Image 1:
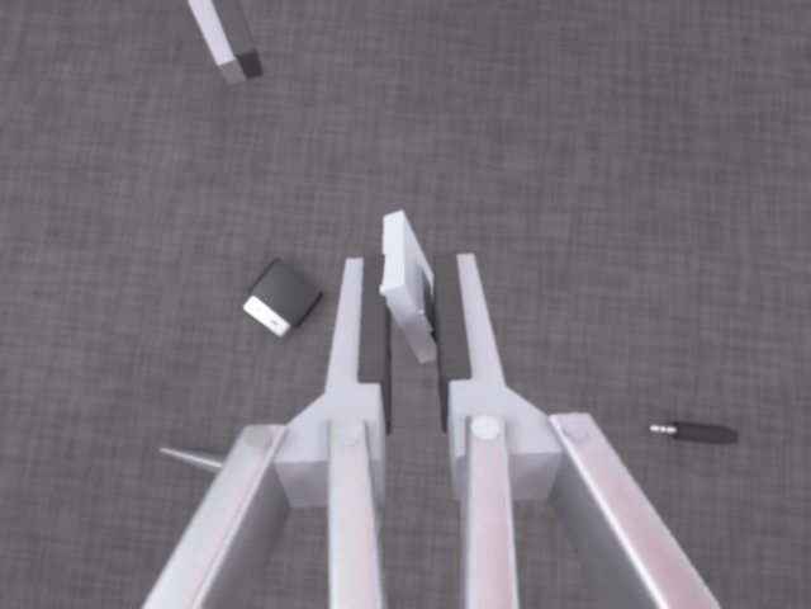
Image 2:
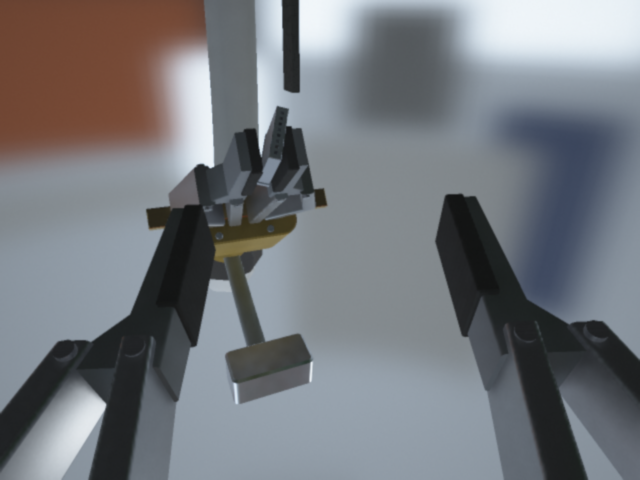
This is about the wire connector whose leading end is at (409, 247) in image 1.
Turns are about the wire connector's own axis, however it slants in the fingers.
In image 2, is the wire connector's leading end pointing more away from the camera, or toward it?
toward

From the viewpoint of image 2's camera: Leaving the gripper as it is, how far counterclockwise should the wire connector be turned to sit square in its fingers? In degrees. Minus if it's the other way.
19

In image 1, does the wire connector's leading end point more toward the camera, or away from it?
away
